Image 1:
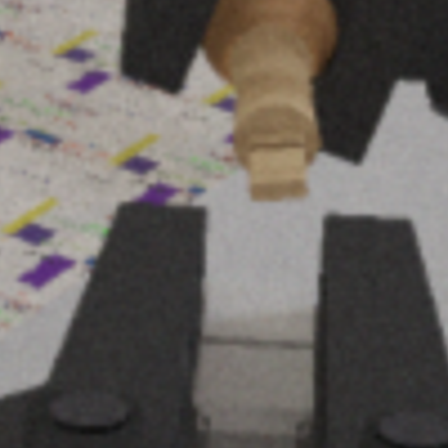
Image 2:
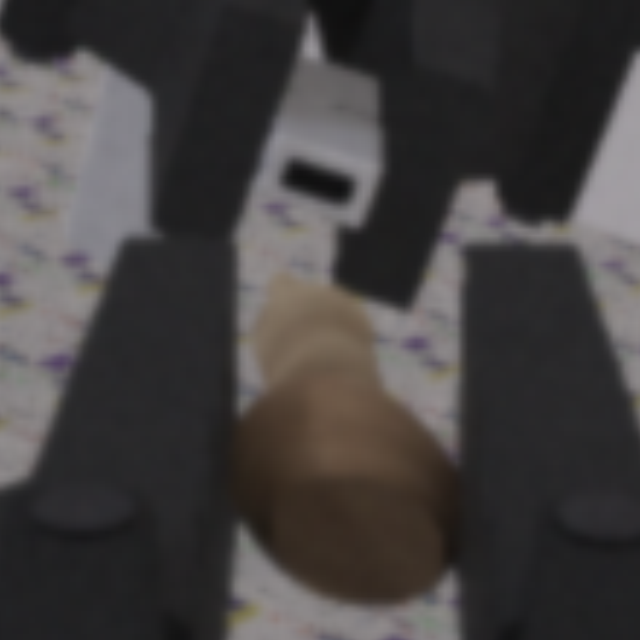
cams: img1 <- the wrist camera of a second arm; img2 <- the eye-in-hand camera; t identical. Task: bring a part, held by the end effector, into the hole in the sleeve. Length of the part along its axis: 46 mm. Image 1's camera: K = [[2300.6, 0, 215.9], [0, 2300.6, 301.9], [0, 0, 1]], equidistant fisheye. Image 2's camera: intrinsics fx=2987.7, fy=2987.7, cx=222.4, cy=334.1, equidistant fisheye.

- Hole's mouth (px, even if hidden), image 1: x=259, y=314
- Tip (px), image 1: x=278, y=191
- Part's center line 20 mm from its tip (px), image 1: x=273, y=100
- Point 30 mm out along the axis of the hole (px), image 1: x=267, y=184
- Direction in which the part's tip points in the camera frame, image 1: [0.00, 0.48, -0.88]
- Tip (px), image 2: x=303, y=296
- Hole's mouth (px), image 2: x=318, y=182
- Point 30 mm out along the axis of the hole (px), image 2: x=313, y=329
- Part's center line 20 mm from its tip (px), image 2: x=324, y=389
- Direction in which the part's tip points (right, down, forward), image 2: [-0.04, -0.30, 0.95]
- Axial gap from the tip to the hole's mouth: 26 mm
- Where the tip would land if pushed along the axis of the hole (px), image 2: x=308, y=169
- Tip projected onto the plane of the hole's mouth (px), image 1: x=273, y=306
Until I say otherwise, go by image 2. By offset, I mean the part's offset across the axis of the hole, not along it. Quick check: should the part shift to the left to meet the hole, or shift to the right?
It should shift to the right.
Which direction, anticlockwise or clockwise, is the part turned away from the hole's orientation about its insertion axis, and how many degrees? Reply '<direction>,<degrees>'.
clockwise,8
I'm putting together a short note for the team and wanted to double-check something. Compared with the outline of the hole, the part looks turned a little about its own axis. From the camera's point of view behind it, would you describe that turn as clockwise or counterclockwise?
Clockwise
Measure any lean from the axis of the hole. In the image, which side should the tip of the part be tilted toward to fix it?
Right
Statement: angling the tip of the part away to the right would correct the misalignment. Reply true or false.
true
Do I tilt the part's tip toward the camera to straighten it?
Yes.
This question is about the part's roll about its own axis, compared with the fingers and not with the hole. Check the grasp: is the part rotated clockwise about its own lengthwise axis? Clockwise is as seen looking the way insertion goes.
Yes
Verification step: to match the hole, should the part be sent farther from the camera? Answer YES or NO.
YES
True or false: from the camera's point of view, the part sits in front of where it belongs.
True
